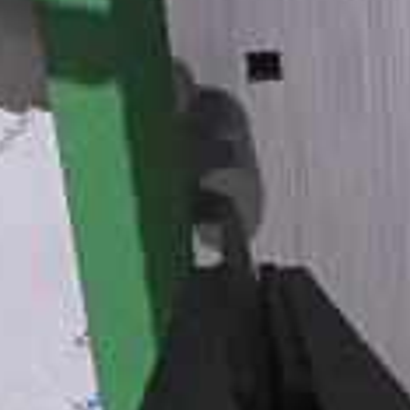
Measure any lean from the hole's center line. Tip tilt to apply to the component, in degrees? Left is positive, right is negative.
-5°
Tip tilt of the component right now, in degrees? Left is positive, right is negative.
+5°
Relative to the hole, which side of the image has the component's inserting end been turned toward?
Left
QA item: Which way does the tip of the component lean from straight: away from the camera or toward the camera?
The tip leans 2° away from the camera.
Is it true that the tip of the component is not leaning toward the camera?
Yes
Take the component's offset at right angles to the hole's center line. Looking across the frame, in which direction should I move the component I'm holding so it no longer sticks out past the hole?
To the right.
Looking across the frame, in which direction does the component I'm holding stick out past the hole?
To the left.
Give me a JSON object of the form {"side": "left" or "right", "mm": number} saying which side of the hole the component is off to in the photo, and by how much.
{"side": "left", "mm": 6.0}
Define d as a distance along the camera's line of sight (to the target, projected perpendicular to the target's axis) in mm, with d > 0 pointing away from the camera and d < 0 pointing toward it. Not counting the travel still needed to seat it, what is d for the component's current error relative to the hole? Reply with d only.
4.7
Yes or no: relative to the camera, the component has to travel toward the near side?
Yes
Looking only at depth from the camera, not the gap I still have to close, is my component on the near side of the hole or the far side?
It's on the far side.
